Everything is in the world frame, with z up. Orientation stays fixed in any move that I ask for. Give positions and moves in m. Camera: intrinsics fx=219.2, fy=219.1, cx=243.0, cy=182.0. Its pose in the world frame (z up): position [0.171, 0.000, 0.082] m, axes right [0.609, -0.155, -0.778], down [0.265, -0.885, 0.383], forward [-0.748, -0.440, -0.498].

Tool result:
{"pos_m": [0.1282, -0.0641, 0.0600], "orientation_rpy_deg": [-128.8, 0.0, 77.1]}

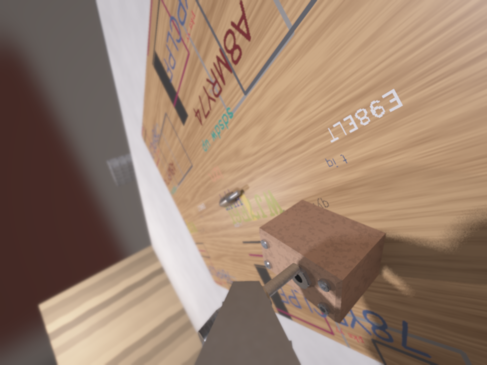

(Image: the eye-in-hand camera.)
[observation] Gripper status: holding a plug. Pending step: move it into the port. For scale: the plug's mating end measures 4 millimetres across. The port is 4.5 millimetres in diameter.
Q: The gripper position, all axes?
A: [0.1282, -0.0641, 0.0600]

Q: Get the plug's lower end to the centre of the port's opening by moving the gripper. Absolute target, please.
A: [0.1262, -0.0738, 0.0575]
